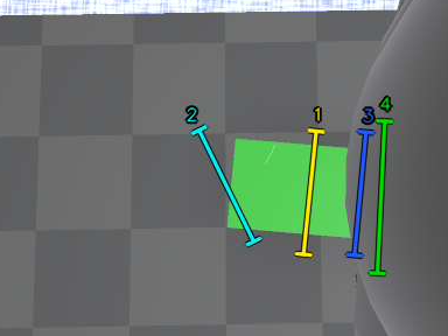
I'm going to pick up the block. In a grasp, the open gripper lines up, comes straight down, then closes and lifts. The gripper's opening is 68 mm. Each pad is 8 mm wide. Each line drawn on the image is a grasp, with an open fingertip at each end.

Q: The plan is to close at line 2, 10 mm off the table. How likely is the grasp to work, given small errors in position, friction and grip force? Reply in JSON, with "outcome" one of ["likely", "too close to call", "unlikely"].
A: {"outcome": "unlikely"}
